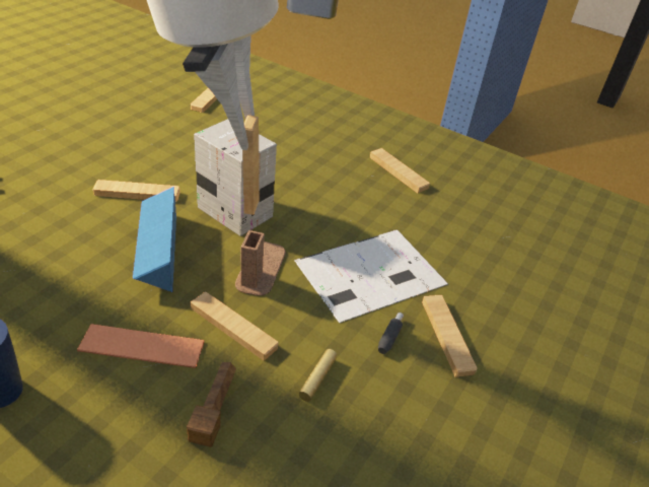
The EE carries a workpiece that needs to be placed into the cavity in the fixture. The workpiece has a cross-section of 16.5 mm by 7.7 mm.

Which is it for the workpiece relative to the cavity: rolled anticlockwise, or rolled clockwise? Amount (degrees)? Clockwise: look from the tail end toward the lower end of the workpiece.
anticlockwise, 2.4°

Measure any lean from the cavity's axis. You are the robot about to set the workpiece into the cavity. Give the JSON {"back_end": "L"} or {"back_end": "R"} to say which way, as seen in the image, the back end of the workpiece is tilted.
{"back_end": "L"}

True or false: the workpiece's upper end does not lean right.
true

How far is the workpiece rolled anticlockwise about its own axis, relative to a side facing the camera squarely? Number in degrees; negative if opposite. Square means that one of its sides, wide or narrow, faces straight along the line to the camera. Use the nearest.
-15.1

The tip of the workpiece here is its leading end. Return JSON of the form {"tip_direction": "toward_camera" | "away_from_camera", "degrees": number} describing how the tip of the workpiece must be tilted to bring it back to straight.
{"tip_direction": "toward_camera", "degrees": 6.3}

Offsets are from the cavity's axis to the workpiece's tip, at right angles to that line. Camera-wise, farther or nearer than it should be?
Nearer

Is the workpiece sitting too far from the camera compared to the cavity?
No

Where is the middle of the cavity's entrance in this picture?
x=252, y=239

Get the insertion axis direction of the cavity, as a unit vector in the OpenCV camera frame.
[-0.10, 0.76, 0.65]

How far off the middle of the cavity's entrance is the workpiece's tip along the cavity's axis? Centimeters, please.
3.50 cm

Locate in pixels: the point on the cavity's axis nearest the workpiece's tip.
x=253, y=206

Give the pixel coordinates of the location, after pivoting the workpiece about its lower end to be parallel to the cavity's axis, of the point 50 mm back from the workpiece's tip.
x=253, y=153

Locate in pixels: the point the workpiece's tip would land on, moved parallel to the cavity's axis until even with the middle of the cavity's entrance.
x=250, y=241
